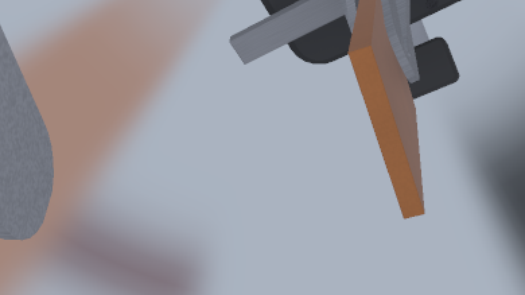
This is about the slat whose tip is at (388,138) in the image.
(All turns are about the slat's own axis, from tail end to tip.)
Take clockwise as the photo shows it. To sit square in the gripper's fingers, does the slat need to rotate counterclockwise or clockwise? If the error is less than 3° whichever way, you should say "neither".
counterclockwise
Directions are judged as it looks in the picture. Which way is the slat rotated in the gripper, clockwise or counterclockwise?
clockwise
